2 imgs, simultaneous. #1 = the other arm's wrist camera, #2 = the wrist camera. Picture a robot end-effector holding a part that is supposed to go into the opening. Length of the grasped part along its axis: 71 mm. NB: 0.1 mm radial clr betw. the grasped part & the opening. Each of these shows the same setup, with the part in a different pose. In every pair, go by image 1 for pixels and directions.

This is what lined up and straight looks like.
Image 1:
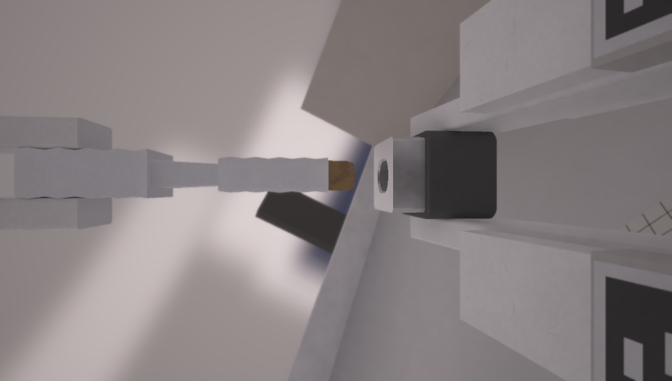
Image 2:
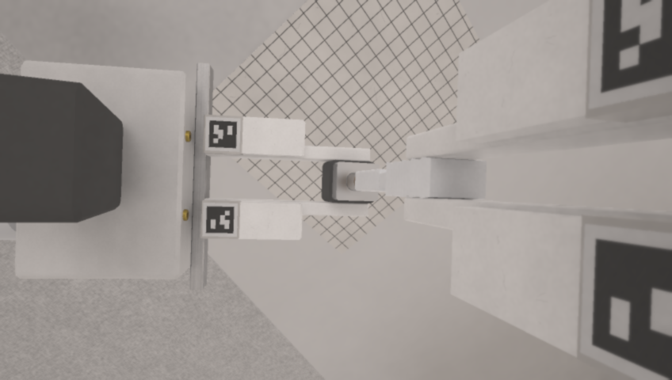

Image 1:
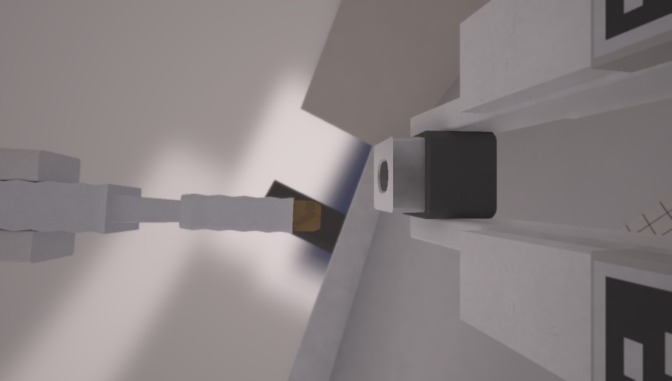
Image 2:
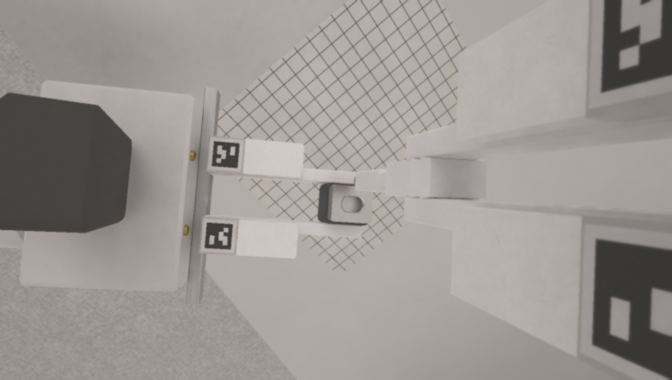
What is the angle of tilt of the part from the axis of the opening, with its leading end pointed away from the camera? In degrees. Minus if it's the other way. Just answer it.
0
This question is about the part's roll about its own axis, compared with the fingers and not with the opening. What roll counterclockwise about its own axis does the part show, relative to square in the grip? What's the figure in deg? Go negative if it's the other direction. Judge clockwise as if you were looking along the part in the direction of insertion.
0
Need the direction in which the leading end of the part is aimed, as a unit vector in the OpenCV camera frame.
[0.99, 0.05, 0.10]

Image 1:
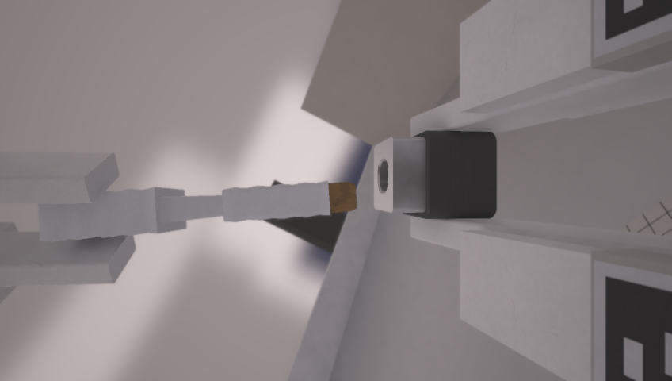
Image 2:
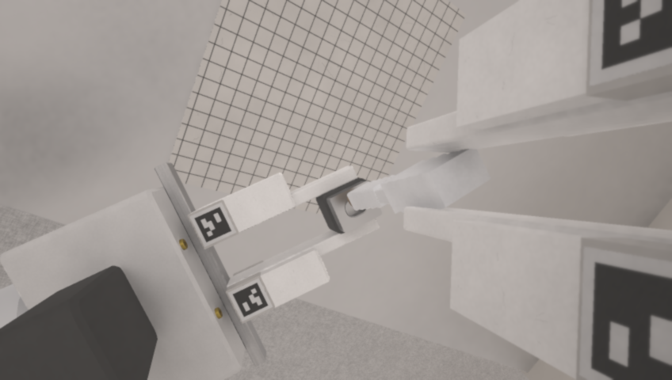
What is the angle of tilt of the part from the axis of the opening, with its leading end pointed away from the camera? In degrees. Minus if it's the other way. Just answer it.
-5
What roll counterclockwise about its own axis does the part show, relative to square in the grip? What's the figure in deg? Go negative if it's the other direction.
29
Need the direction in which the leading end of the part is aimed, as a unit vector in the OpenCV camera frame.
[1.00, -0.07, 0.02]
